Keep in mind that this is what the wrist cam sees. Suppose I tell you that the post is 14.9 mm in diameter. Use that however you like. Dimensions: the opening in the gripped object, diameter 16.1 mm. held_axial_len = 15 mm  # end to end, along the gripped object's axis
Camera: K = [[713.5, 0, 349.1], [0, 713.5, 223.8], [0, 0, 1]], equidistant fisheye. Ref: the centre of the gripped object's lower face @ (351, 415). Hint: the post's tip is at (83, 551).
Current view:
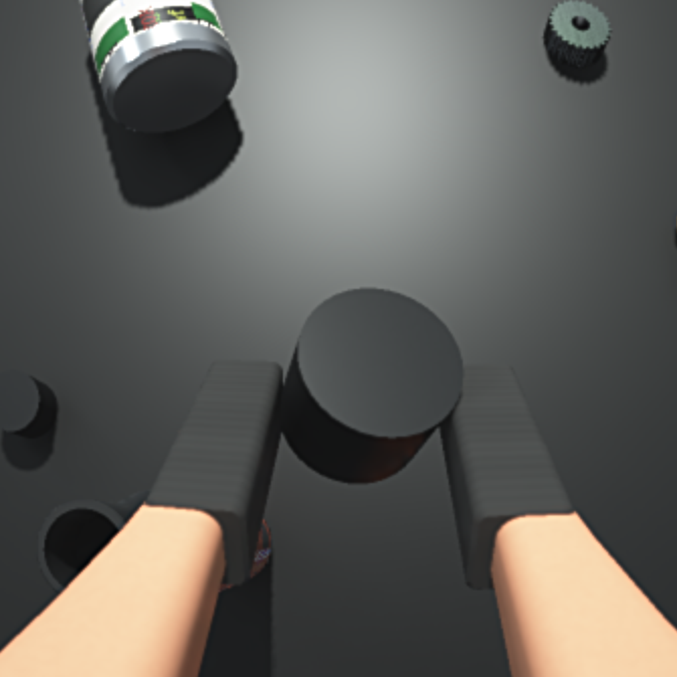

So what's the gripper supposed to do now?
Swing the gripped object's tail end 13.7° left and 16.2° down in the image, pivoting on its leading end. Shift the gripped object 36.3 mm left and 19.8 mm down in the image. Then guide it straight on.
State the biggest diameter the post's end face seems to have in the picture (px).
107
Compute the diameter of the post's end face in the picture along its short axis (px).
97
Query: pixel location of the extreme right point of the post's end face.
(134, 557)
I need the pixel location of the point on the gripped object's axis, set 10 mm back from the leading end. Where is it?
(371, 379)
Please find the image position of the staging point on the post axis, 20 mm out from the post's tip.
(19, 553)
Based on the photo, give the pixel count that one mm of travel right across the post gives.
6.8
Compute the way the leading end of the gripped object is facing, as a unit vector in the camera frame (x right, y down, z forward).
[-0.23, 0.64, 0.74]
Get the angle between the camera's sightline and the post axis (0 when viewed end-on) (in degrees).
21.5
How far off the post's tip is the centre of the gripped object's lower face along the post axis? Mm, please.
3.6 mm
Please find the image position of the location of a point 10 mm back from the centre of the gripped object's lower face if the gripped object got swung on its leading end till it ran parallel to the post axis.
(351, 402)
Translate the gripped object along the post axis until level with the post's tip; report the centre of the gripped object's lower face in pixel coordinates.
(352, 419)
